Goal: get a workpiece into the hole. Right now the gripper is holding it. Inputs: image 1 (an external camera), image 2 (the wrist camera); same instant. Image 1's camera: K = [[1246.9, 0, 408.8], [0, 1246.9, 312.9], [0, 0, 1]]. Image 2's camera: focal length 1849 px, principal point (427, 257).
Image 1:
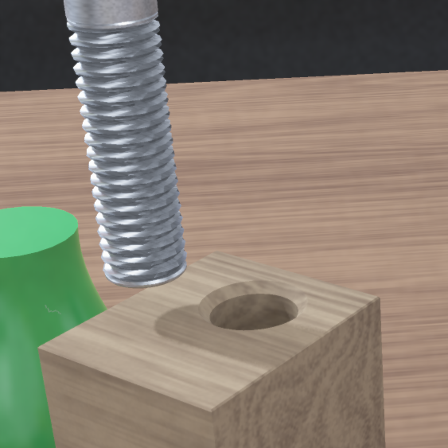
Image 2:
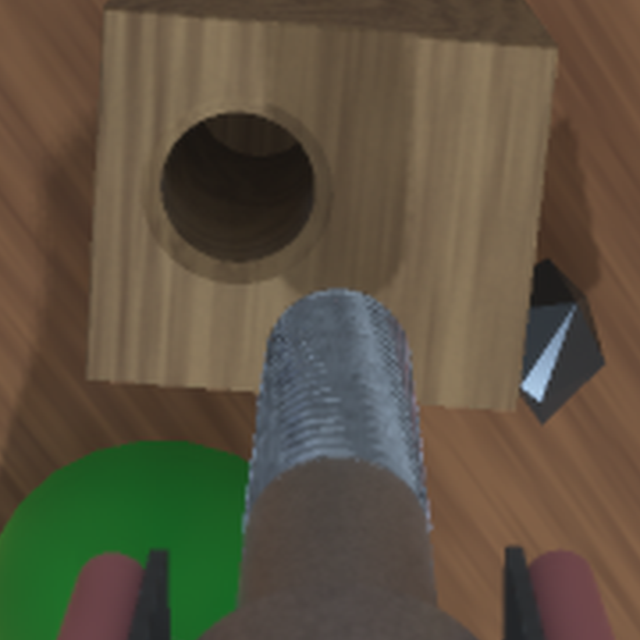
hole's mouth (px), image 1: (253, 304)
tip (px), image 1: (146, 271)
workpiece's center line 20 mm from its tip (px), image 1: (133, 172)
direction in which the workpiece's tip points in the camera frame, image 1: [0.02, 0.89, 0.46]
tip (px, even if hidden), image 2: (337, 355)
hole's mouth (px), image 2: (237, 192)
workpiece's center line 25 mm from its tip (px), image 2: (337, 438)
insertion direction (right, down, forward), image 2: [-0.05, -0.27, 0.96]
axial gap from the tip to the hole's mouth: 8 mm
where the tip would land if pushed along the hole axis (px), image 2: (337, 331)
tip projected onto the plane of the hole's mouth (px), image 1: (151, 310)
